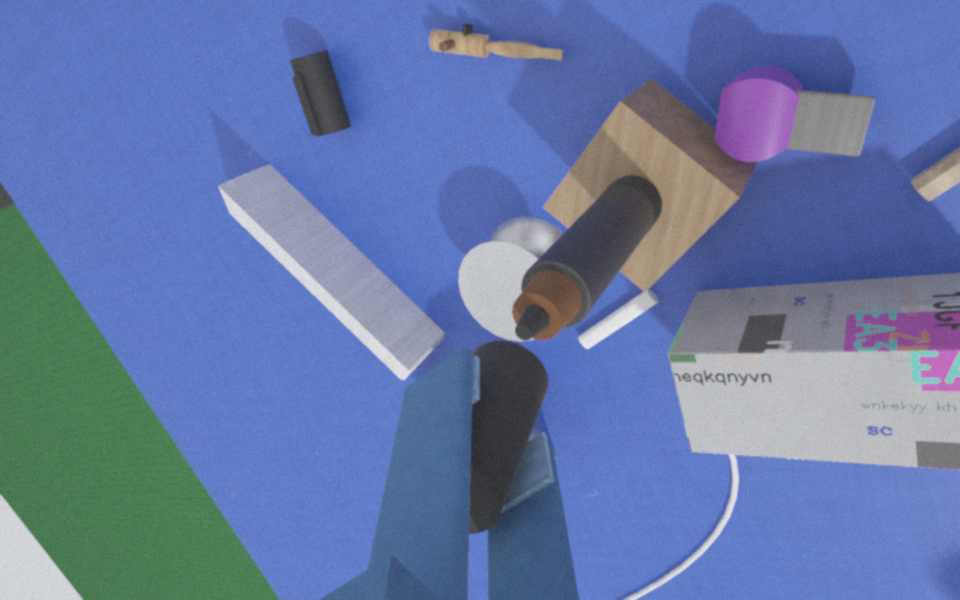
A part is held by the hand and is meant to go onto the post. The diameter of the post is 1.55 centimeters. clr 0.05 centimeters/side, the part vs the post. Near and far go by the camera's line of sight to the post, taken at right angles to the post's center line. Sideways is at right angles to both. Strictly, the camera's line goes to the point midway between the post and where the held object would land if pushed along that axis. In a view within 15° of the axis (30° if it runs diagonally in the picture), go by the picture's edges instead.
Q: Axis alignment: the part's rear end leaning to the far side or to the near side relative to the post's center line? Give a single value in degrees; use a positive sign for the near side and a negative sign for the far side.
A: +6
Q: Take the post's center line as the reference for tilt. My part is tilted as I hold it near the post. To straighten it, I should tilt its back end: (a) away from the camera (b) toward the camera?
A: a
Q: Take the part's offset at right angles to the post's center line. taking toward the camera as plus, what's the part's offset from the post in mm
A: +6 mm
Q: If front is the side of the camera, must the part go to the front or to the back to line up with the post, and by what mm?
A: To the back, 6 mm.
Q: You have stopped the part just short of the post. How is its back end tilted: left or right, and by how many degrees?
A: Right, 8°
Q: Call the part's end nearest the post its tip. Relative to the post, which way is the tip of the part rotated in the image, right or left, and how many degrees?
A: Left, 8 degrees
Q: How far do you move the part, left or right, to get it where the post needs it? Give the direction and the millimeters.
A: 4 mm left
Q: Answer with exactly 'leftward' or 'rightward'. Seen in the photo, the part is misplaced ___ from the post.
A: rightward
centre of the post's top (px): [523, 332]
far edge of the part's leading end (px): [487, 399]
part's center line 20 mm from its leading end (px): [479, 434]
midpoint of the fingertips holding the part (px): [480, 417]
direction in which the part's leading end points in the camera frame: [0.31, -0.48, 0.82]
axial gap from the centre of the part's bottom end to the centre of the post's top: 21 mm
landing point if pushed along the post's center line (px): [545, 328]
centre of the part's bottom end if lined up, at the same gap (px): [483, 379]
